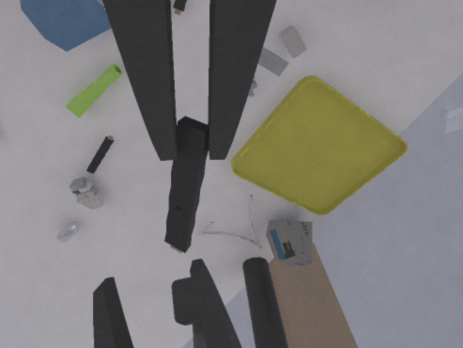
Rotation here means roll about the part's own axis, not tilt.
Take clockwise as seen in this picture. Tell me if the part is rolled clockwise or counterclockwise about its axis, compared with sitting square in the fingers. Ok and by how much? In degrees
30 deg clockwise
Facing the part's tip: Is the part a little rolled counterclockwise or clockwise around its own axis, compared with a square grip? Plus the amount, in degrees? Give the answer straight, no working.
30 deg counterclockwise
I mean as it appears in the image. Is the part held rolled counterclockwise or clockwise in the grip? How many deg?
30 deg clockwise
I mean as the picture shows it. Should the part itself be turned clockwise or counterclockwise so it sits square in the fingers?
counterclockwise
